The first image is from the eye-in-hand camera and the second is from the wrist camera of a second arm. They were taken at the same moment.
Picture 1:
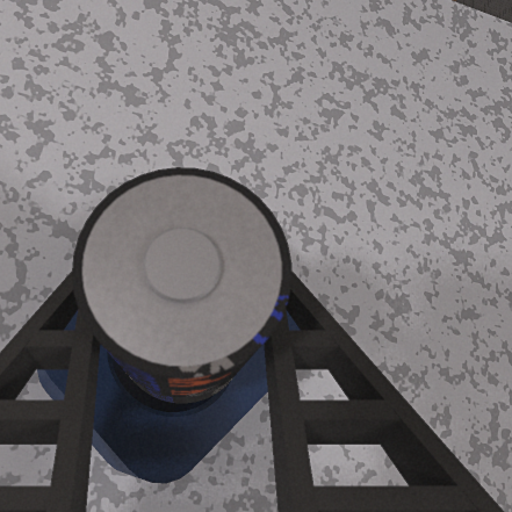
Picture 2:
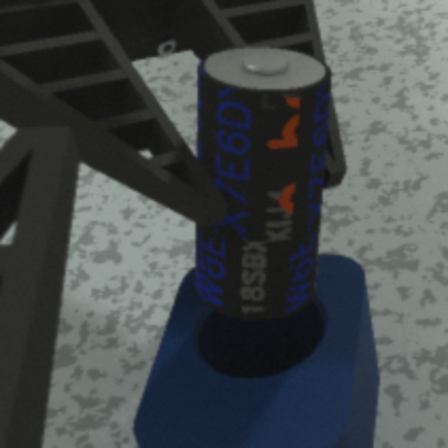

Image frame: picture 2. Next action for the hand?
Swing the grasped battery's rear end 13° left and 8° closer to the camera, pivoting on its tip. Move the grasped battery 1.0 mm left. Then push it straight in.
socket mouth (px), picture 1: (173, 348)
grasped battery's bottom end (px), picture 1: (182, 339)
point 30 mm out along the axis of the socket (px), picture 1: (216, 321)
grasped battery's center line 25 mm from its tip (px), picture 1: (182, 312)
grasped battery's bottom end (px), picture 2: (255, 287)
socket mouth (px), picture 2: (259, 327)
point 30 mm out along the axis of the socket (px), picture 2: (235, 221)
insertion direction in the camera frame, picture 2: [0.14, 0.80, 0.58]
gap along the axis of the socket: 11.2 mm
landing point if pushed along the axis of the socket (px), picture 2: (264, 325)
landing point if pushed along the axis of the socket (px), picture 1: (169, 347)
